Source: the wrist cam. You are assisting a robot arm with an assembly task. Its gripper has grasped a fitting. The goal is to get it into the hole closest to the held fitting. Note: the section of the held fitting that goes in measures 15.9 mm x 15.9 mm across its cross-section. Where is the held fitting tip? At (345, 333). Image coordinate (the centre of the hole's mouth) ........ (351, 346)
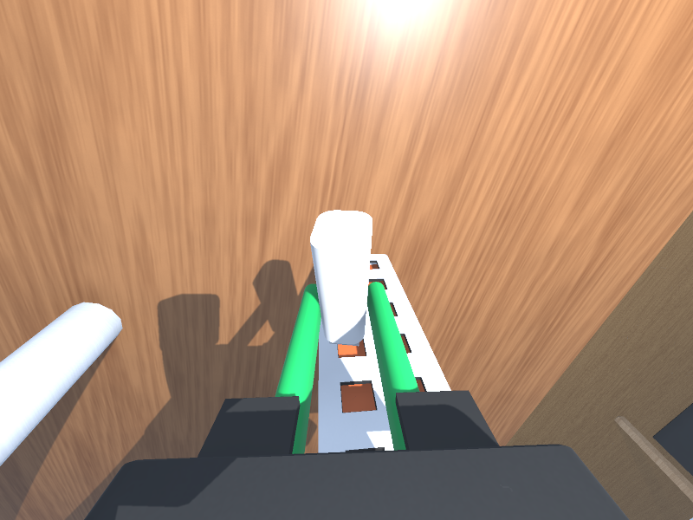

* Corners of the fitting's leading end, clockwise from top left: (334, 321), (360, 323), (358, 346), (330, 343)
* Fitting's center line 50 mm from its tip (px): (343, 266)
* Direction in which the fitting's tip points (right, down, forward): [0.02, 0.76, 0.64]
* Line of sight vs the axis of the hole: 44°
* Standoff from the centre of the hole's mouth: 1.86 cm
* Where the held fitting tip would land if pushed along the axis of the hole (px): (345, 356)
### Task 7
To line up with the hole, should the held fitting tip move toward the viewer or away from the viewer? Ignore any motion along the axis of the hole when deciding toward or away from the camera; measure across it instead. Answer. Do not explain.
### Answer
Away
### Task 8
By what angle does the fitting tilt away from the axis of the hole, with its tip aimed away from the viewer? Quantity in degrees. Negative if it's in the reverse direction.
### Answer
12
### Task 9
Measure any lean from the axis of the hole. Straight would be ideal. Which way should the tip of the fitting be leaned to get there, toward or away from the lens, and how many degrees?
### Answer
Toward the lens, 12°
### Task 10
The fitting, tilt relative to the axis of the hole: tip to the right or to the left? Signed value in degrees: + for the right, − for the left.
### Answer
1
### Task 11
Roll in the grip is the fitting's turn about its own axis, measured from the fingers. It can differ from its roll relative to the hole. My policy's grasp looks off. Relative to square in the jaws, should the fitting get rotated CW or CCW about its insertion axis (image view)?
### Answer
CCW
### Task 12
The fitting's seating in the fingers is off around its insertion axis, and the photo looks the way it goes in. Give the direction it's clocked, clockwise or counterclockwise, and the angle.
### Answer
clockwise, 7°
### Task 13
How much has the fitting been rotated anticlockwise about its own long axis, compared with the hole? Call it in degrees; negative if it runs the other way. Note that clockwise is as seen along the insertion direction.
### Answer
-11
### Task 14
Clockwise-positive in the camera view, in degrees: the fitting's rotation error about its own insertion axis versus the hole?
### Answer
11°
